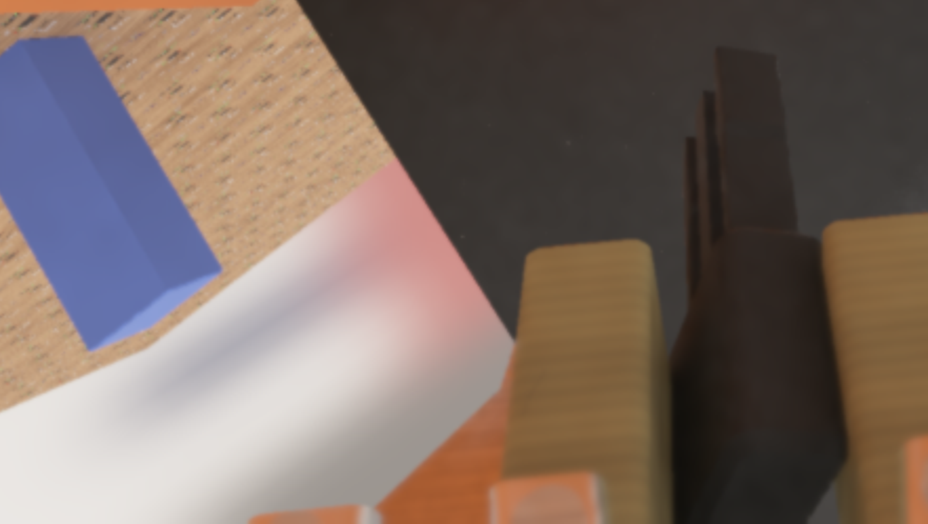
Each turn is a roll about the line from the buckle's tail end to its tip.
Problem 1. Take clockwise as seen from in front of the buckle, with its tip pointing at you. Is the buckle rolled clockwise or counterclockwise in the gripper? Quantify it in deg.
Counterclockwise, 18°

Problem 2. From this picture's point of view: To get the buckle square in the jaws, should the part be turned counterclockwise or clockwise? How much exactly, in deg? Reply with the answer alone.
Counterclockwise, 18°

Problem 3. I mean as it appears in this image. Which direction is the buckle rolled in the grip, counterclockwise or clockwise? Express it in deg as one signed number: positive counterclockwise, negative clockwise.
-18

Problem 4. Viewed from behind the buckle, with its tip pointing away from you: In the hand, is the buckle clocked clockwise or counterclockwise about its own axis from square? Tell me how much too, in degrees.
Clockwise, 18°
